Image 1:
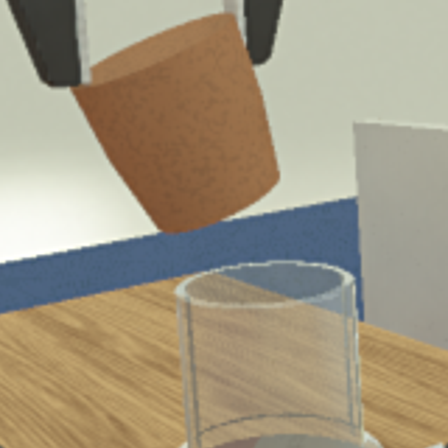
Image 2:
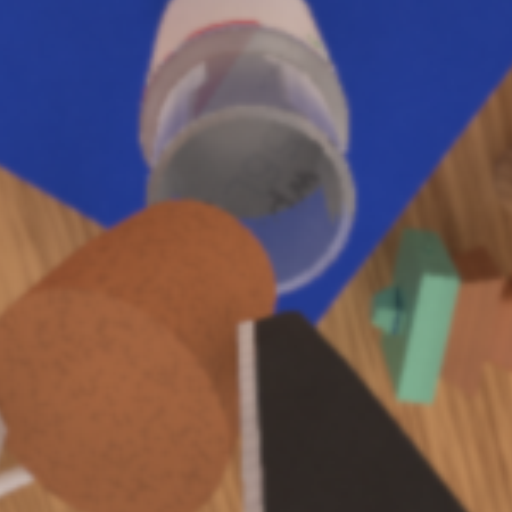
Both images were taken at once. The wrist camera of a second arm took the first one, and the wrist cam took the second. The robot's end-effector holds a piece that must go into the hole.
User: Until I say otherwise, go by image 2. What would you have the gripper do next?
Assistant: Swing the piece's tail end 20° right and 2° to the near side, pivoting on its leading end. Move the piece 8.3 mm right and 2.8 mm to the near side. Then push it straight in.
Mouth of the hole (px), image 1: (264, 282)
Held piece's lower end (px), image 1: (218, 199)
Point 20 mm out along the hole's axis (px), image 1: (256, 174)
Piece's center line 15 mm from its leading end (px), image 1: (184, 123)
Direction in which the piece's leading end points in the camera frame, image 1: [0.39, 0.89, 0.24]
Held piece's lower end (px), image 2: (194, 277)
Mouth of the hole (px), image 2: (250, 205)
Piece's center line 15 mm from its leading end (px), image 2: (150, 338)
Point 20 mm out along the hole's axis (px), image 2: (255, 269)
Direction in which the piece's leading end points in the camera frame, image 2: [0.36, -0.28, 0.89]
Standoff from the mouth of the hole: 16.7 mm
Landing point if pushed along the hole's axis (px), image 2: (197, 222)
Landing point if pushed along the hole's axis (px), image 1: (224, 292)
